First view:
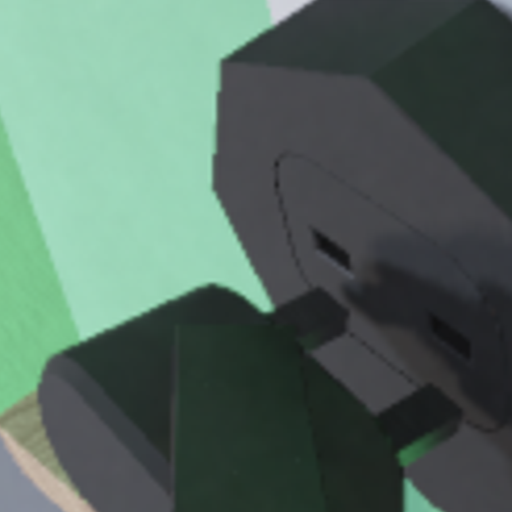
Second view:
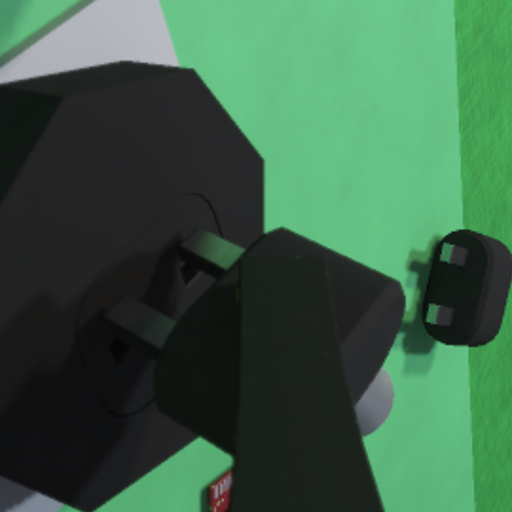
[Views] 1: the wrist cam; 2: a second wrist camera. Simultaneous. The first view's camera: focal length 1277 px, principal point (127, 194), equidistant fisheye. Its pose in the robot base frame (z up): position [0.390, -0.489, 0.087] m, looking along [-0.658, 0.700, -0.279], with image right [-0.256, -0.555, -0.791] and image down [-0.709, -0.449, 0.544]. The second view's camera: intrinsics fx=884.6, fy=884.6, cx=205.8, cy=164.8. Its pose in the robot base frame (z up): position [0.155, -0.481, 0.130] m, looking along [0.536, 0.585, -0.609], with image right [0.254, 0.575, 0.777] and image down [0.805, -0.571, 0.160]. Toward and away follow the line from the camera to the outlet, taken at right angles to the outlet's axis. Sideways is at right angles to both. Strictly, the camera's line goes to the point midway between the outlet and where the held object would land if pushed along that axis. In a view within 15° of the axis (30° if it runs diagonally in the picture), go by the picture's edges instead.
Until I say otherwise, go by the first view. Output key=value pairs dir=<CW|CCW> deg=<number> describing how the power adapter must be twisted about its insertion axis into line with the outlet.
dir=CCW deg=5.1
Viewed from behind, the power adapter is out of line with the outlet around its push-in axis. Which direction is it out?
Clockwise
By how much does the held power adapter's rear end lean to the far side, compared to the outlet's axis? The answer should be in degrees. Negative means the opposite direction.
-12.7
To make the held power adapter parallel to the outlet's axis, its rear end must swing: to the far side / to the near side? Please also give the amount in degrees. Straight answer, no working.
12.7 deg to the far side
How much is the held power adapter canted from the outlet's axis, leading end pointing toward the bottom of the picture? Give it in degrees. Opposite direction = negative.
8.1
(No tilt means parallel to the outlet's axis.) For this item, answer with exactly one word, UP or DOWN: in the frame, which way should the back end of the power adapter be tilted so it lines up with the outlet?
DOWN
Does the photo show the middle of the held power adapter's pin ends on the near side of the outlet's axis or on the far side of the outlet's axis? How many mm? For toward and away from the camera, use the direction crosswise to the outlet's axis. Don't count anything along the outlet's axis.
7 mm to the far side
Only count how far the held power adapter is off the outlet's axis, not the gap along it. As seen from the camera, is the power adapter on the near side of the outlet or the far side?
far
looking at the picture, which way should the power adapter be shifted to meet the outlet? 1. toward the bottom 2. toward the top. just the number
2
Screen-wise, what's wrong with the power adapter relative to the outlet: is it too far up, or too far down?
It's too far down on the screen.
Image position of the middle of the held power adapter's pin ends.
(389, 355)
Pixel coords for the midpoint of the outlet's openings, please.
(388, 293)
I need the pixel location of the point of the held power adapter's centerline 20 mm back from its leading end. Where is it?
(272, 420)
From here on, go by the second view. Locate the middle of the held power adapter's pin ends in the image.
(152, 275)
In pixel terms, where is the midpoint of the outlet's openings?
(161, 303)
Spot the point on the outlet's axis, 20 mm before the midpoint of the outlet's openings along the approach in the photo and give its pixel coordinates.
(244, 331)
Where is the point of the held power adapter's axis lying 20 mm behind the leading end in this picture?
(241, 323)
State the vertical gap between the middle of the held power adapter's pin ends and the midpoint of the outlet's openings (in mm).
2
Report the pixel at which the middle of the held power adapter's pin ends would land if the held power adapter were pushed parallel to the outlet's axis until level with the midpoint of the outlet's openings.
(143, 272)
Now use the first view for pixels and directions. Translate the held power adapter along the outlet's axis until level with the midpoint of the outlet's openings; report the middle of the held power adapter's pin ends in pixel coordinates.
(402, 344)
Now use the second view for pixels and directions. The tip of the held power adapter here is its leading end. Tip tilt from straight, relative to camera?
12.0° toward the camera.
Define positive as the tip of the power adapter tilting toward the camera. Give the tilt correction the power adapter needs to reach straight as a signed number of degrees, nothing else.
-12.0
